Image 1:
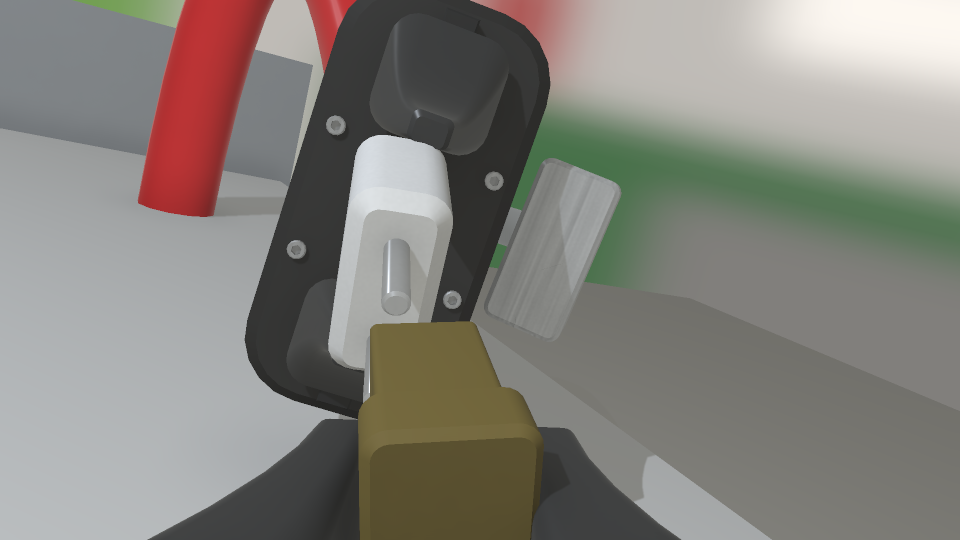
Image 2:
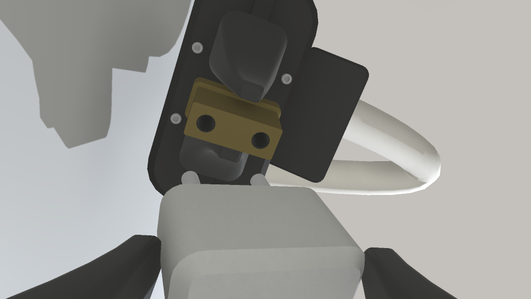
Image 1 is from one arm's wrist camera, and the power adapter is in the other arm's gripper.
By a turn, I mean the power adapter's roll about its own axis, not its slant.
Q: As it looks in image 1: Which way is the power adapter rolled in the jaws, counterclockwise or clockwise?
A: Counterclockwise
